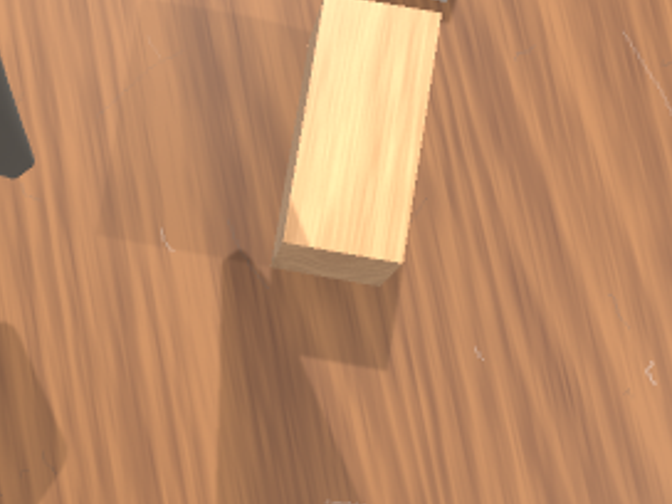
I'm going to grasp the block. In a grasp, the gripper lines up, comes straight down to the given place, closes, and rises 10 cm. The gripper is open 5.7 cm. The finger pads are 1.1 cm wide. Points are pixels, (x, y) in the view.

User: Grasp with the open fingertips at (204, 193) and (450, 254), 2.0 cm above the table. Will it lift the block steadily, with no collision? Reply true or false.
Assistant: true
